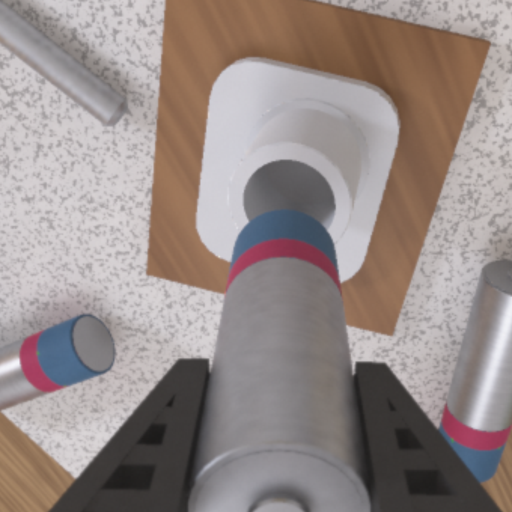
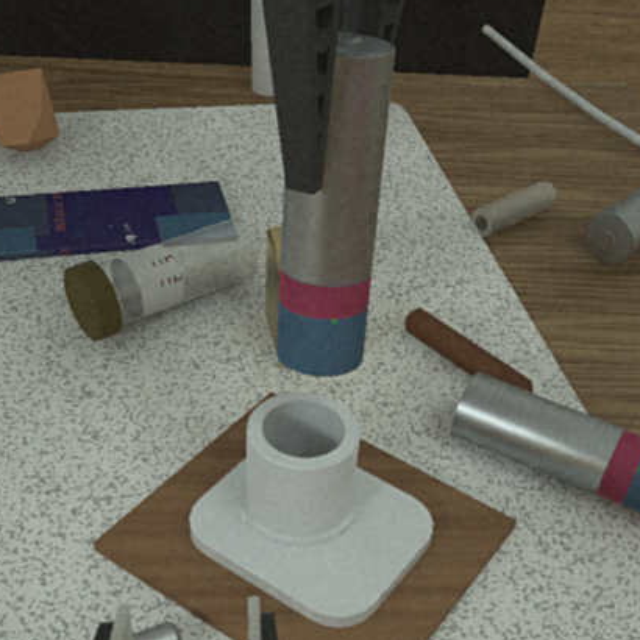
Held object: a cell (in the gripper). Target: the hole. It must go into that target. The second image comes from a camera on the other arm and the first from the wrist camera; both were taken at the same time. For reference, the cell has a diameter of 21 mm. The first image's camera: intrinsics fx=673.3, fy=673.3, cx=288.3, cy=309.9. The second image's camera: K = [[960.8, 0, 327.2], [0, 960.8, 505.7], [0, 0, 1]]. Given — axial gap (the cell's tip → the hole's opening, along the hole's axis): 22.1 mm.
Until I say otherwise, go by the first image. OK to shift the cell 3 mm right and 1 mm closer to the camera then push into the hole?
Not yet. That move goes the wrong way. Tilt the cell's tail end 8° left and 7° farther from the camera, pivoting on its leading end. Shift the cell 3 mm left and 1 mm closer to the camera. Then guide it straight in.
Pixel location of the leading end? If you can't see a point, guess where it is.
[284, 257]
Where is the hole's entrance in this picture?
[288, 204]
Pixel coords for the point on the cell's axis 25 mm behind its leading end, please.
[283, 318]
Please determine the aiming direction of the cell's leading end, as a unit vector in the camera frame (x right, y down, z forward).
[0.00, -0.48, 0.88]
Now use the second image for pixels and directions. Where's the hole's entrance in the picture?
[303, 428]
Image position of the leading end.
[319, 356]
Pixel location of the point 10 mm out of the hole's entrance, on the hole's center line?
[305, 399]
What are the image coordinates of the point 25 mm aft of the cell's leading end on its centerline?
[326, 258]
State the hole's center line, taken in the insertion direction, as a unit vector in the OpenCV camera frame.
[-0.07, 0.67, 0.74]
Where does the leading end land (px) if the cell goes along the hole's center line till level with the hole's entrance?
[314, 423]
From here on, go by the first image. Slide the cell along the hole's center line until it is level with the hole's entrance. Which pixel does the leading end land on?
[301, 212]
